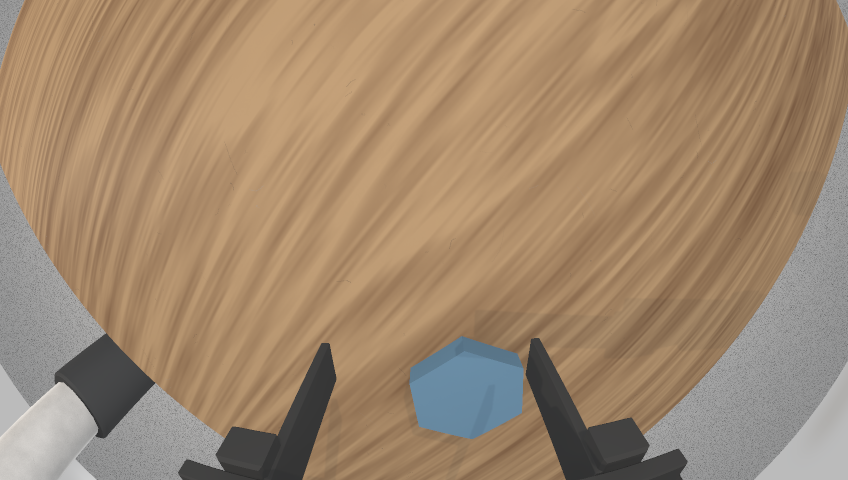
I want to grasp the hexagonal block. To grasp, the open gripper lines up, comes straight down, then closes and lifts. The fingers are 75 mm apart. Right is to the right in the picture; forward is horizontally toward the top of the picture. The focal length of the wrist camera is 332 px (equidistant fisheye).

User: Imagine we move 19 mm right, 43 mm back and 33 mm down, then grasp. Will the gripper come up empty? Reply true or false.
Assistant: false

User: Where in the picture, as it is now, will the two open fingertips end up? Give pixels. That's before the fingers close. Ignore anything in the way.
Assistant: [393, 390] and [532, 383]

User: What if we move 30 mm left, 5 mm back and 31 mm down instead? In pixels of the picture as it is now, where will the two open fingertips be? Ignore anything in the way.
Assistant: [291, 328] and [445, 329]

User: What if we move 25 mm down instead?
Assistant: [346, 329] and [513, 325]

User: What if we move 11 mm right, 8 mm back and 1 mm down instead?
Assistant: [363, 376] and [549, 368]
